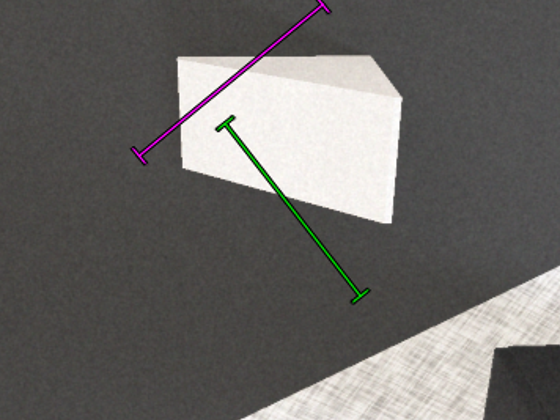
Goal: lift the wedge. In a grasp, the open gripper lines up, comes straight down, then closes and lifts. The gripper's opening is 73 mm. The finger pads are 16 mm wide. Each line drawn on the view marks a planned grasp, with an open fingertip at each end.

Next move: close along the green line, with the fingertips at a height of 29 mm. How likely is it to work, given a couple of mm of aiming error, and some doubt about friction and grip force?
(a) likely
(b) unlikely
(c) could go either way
b
